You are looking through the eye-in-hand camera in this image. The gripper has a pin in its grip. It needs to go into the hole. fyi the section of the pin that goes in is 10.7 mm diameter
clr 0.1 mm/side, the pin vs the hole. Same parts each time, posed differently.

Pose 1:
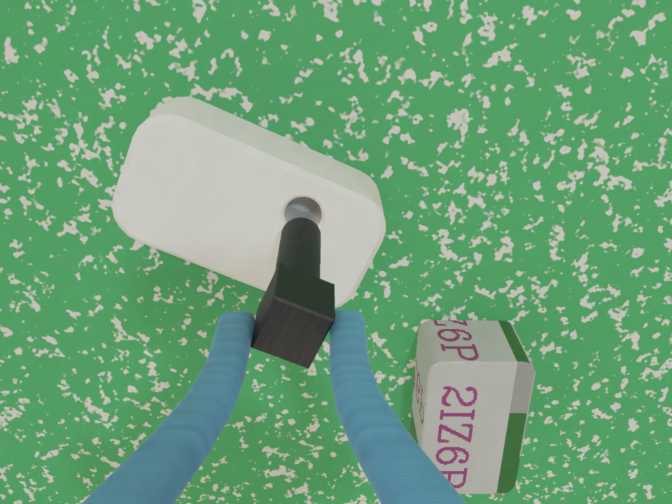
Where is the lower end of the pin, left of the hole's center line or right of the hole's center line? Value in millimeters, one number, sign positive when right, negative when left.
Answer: 0.0
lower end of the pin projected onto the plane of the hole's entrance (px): (302,215)
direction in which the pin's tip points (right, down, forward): [-0.01, -0.42, 0.91]
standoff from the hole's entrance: 14.5 mm

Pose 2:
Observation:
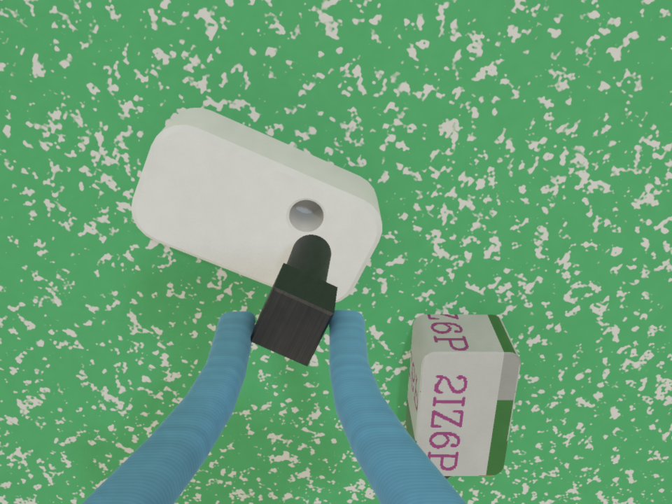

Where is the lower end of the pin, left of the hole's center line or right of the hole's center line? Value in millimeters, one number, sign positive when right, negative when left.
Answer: 2.2
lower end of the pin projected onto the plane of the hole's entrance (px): (313,212)
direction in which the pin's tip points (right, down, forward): [0.05, -0.30, 0.95]
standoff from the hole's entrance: 30.0 mm
